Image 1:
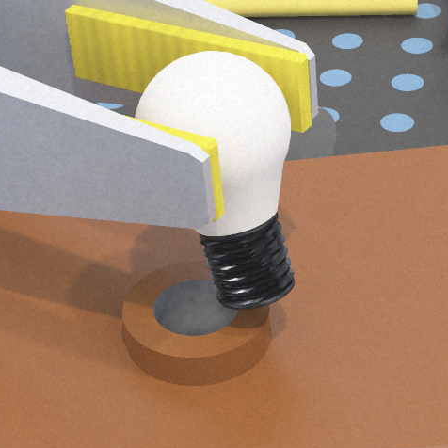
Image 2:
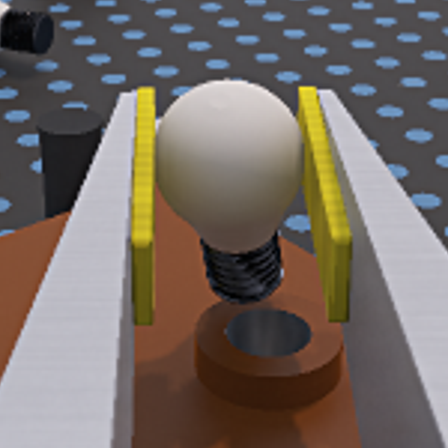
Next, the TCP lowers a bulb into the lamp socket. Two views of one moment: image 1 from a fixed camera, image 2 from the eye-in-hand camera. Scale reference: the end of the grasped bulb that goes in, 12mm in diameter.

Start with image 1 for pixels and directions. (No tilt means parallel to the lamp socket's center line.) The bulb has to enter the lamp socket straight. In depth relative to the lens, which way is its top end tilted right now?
Away from the lens
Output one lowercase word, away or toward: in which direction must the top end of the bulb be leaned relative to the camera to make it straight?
toward
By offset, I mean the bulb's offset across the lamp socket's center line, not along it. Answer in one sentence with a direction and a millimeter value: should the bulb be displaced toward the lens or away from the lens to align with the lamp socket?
It should be displaced 2.5 mm away from the lens.
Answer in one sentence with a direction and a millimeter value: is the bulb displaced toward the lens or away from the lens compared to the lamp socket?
It is displaced 2.5 mm toward the lens.
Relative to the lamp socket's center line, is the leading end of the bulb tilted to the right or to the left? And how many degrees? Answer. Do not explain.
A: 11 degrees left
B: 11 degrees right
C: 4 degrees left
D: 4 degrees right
B
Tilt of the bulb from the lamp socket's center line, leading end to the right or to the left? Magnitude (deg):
11 degrees right
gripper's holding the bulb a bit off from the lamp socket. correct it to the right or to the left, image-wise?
to the left
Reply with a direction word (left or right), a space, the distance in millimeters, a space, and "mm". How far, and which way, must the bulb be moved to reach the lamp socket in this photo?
left 9.0 mm
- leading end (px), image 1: [256, 292]
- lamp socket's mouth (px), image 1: [195, 307]
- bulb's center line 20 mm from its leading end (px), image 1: [221, 166]
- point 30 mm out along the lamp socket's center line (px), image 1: [181, 140]
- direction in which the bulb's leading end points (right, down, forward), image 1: [0.28, 0.89, 0.35]
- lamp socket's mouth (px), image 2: [268, 332]
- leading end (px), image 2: [245, 275]
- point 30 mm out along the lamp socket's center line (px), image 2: [272, 148]
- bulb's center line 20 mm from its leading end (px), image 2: [232, 184]
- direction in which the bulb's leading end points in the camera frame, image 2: [0.12, 0.78, 0.61]
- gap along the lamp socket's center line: 4.3 mm
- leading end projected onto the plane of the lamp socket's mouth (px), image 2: [244, 299]
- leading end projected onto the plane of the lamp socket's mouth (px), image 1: [257, 314]
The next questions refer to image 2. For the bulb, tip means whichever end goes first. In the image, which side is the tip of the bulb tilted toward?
Right
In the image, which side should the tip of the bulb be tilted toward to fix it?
Left
